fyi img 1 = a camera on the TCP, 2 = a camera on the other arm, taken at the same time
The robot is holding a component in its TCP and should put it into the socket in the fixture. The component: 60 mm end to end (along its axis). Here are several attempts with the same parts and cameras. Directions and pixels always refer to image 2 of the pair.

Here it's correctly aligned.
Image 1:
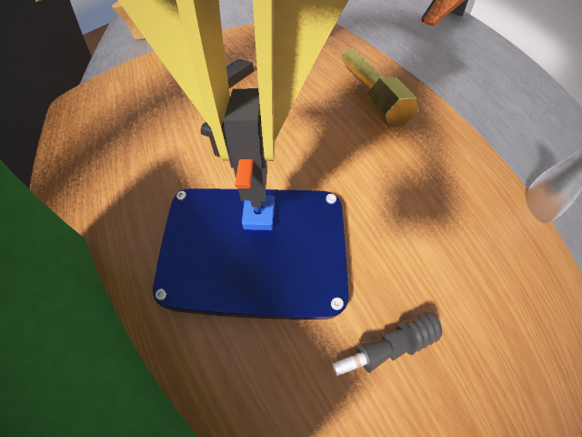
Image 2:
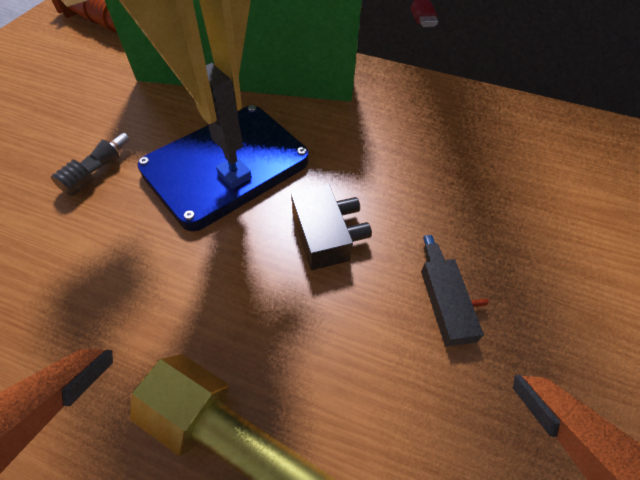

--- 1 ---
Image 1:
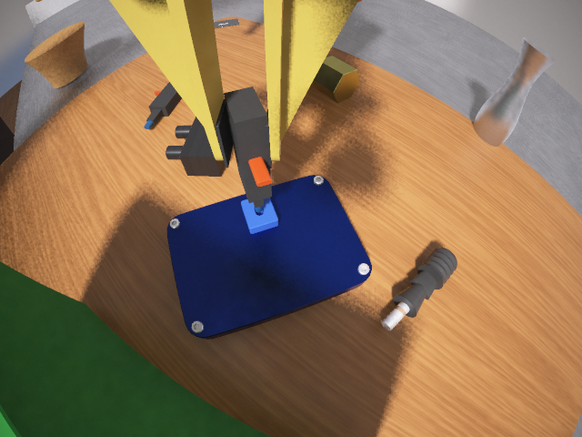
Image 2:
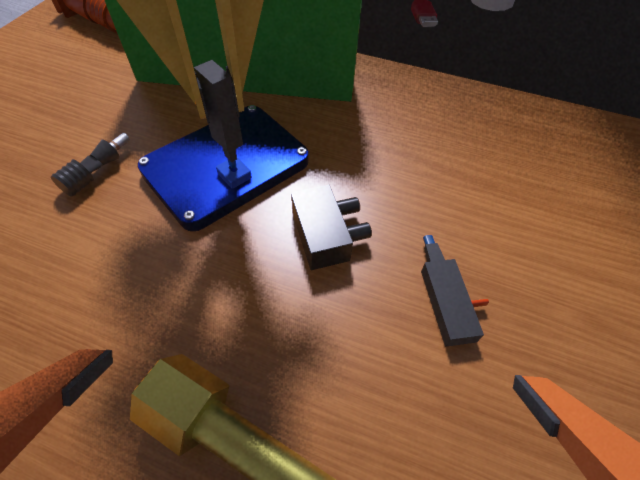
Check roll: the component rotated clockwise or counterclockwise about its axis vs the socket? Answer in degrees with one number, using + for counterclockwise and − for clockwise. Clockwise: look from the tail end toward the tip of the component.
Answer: 0
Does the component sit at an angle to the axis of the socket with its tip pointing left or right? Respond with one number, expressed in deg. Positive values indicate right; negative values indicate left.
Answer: 0
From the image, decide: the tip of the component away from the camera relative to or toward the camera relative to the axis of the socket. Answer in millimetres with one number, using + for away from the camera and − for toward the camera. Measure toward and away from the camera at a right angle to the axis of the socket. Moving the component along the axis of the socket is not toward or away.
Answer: 0.2
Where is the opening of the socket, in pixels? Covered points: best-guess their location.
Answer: (233, 168)

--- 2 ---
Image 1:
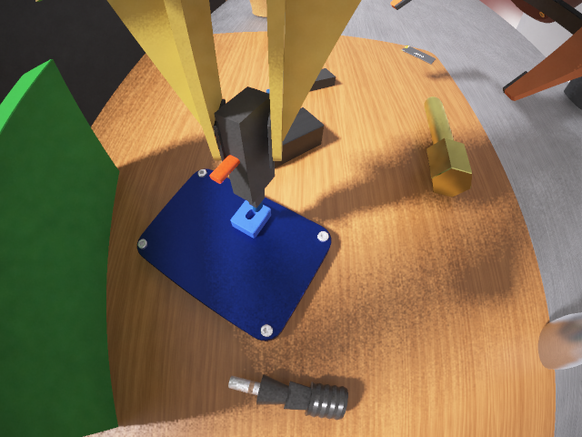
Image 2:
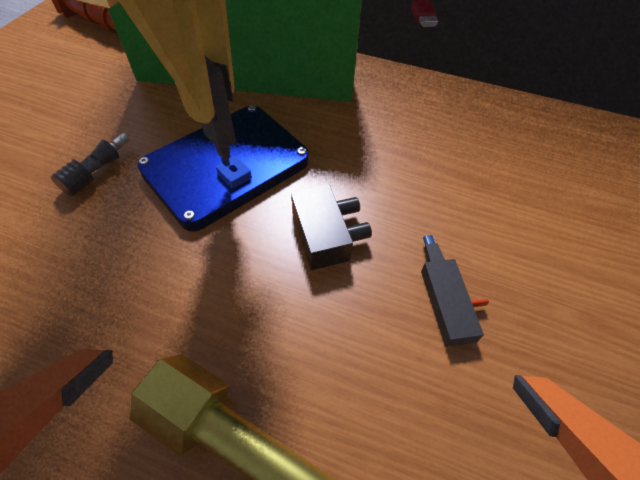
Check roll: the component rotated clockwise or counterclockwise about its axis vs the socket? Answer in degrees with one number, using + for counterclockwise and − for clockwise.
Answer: -1
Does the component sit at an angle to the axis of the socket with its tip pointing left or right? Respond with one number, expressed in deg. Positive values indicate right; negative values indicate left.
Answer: 0
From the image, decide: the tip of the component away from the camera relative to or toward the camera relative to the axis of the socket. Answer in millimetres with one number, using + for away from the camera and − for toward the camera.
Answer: -3.0
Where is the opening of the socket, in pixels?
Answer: (233, 168)

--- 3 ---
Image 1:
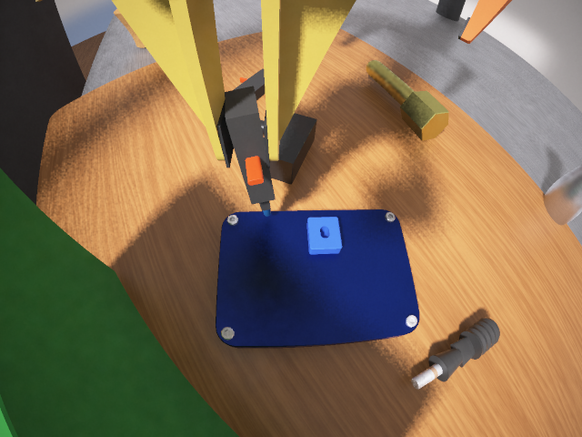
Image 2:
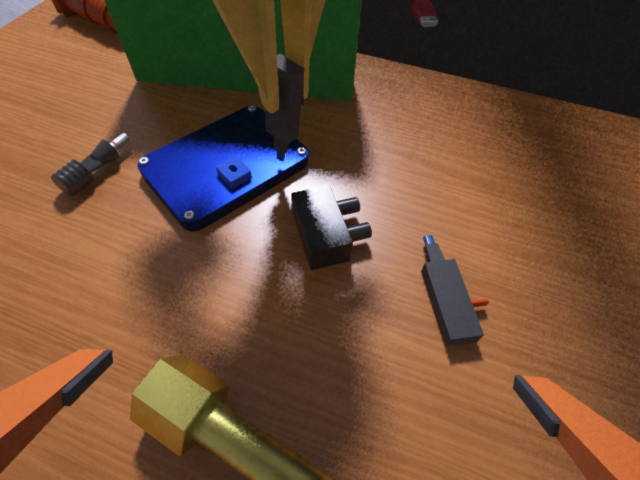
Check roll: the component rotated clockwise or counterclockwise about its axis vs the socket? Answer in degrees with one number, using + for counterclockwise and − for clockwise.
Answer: 9
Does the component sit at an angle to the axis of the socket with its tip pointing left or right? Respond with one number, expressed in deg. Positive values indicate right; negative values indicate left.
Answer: -6
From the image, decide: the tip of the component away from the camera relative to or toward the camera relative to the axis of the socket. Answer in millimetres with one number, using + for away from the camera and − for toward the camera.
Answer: 2.7
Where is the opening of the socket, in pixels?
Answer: (233, 168)

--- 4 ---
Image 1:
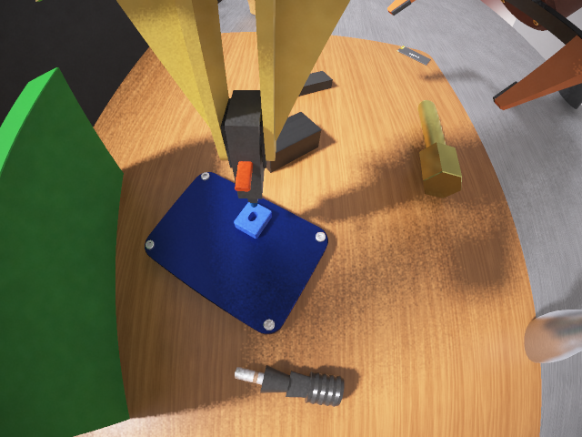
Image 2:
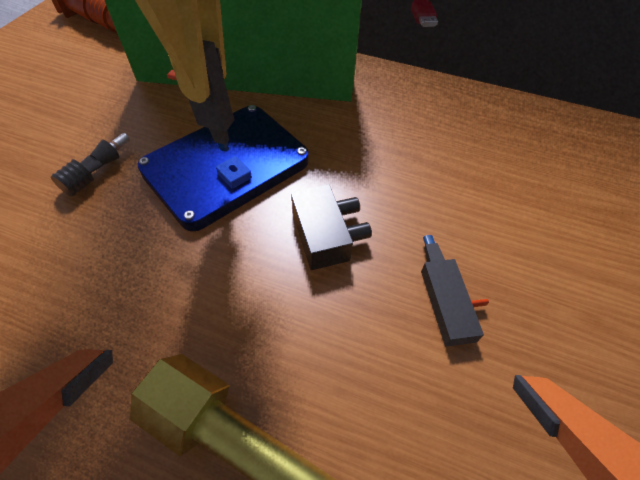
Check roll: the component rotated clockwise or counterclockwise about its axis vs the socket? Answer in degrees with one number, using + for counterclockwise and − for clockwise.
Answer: 29
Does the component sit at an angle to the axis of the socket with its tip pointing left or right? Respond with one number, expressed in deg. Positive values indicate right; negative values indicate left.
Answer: 3
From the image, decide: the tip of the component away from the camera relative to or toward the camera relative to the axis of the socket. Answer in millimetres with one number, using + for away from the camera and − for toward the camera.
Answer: -1.0
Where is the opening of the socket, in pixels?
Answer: (233, 168)
